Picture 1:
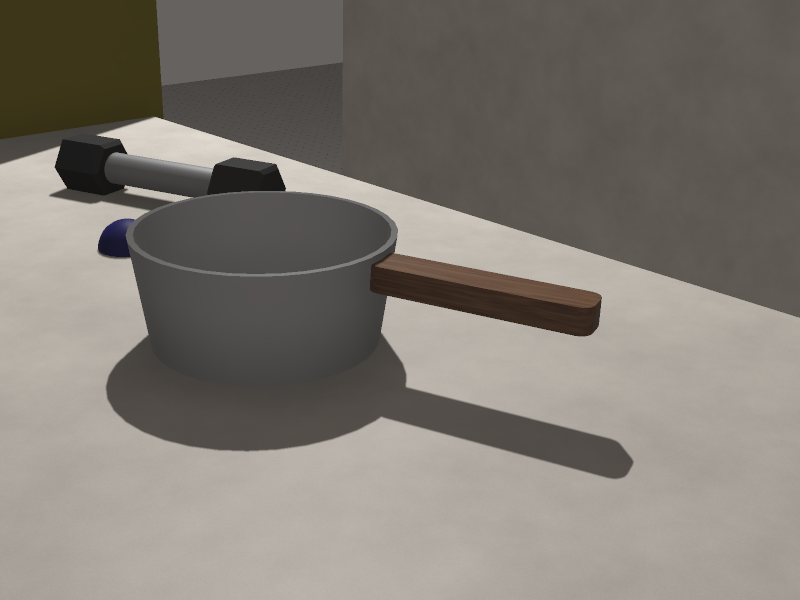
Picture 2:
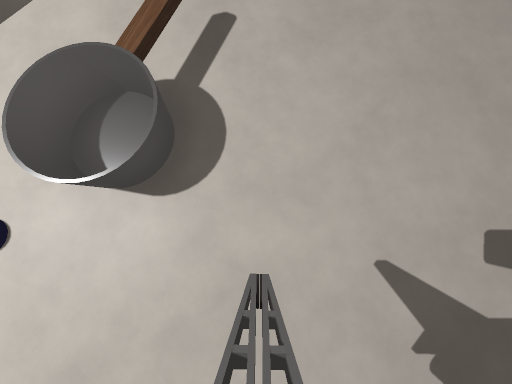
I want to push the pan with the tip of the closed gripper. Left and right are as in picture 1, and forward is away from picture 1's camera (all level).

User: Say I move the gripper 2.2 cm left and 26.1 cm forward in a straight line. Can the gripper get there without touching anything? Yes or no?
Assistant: Yes
